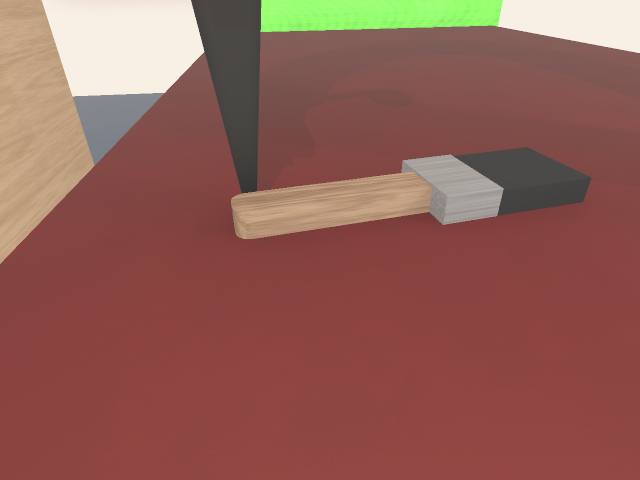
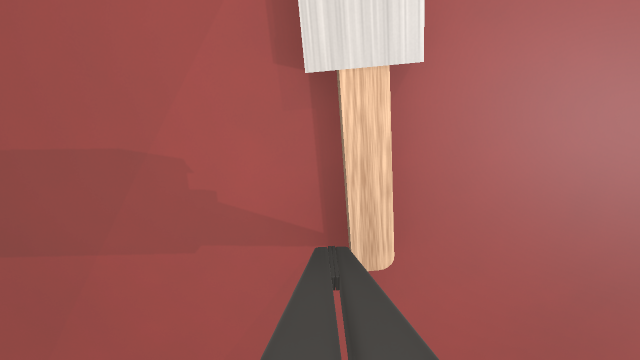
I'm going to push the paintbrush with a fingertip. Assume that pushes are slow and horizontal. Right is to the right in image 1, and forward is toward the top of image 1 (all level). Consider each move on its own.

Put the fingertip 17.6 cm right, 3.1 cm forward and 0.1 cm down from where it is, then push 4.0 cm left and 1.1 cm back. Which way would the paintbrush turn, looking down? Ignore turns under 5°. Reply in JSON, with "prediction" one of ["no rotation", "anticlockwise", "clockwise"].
{"prediction": "no rotation"}

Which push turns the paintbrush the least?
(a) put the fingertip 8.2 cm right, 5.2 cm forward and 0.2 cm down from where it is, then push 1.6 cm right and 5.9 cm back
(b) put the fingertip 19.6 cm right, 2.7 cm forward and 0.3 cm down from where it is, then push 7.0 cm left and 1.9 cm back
(b)

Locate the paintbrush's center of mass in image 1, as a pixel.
(432, 189)

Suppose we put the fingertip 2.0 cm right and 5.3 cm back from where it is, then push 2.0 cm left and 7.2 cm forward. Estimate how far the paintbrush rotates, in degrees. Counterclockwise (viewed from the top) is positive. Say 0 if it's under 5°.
-28

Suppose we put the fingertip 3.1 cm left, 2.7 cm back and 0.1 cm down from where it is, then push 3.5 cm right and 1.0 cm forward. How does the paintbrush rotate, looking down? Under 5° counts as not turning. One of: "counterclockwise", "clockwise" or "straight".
straight

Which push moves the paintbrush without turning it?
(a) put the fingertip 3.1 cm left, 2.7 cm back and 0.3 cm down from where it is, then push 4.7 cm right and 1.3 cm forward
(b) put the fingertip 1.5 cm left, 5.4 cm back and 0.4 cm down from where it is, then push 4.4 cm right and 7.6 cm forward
(a)

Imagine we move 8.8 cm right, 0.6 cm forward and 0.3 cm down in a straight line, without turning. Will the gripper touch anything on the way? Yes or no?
Yes

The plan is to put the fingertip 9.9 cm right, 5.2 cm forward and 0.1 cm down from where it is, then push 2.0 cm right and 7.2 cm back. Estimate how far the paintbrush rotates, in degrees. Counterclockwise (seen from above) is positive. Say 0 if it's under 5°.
-40

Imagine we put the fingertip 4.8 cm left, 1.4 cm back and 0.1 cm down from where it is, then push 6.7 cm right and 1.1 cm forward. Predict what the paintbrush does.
It slides along with almost no turn.

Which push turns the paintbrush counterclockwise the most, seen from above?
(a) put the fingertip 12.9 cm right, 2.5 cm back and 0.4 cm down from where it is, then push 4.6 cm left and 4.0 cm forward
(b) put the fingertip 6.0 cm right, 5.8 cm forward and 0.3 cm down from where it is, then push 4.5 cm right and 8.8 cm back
(a)

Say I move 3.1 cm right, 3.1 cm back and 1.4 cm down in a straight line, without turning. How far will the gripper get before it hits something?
About 0.1 cm
